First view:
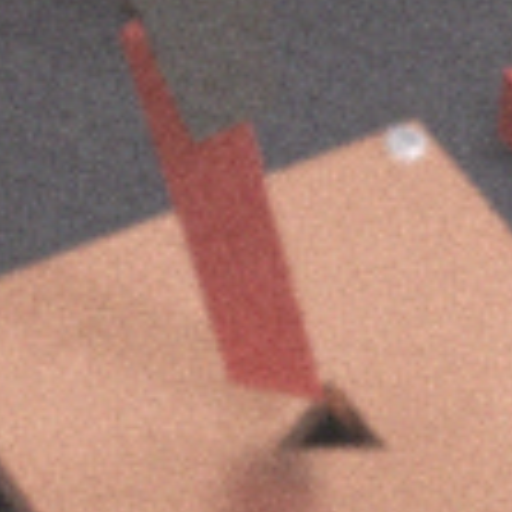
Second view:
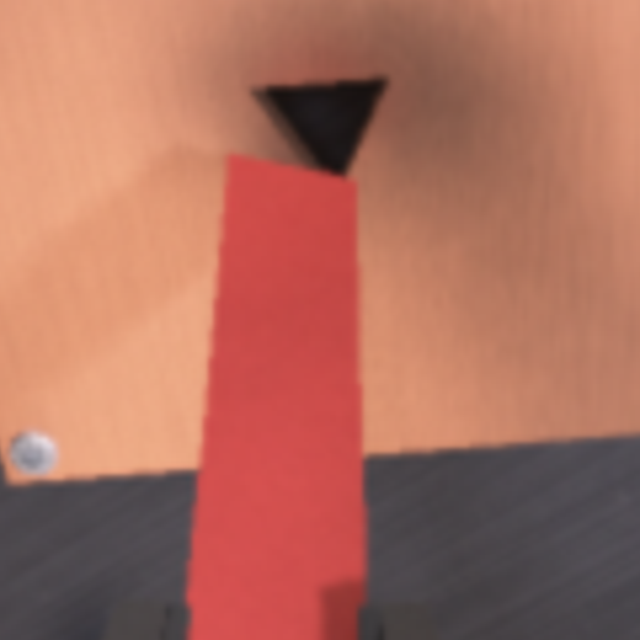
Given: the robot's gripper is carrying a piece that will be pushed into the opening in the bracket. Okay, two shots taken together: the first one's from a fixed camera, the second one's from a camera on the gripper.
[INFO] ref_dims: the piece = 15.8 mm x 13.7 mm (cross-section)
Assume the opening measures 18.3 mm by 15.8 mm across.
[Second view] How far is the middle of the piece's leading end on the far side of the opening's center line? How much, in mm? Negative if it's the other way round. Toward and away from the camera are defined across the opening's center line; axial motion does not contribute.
6.6
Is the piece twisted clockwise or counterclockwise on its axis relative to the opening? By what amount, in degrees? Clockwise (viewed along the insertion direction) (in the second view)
19 deg clockwise
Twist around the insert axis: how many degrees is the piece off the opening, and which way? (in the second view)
19°, clockwise
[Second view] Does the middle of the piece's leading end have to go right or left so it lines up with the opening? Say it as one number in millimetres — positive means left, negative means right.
-3.2
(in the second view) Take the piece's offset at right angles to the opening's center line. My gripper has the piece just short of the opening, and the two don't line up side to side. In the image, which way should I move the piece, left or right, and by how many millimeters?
Right, 3.2 mm
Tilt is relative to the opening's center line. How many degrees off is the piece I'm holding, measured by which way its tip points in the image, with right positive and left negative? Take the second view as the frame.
-4°
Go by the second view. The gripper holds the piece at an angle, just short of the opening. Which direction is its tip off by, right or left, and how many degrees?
Left, 4 degrees
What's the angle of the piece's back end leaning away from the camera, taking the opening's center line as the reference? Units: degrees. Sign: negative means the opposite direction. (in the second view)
12
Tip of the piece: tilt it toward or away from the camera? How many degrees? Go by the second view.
Away, 12°
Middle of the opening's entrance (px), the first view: [331, 425]
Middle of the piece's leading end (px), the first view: [287, 369]
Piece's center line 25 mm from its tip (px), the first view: [258, 271]
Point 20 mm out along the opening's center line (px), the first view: [335, 337]
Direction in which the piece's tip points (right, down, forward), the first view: [0.15, 0.53, 0.84]
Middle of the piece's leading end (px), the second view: [286, 199]
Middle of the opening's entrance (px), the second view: [324, 125]
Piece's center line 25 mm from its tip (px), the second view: [282, 320]
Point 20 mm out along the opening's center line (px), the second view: [317, 176]
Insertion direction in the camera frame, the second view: [-0.05, -0.60, 0.80]
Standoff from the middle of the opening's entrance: 11.1 mm
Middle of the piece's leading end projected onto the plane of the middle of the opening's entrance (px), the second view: [291, 170]
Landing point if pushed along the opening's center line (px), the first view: [285, 417]
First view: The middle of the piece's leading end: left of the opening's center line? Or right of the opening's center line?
Left
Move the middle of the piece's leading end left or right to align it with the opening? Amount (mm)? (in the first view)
7.2 mm right
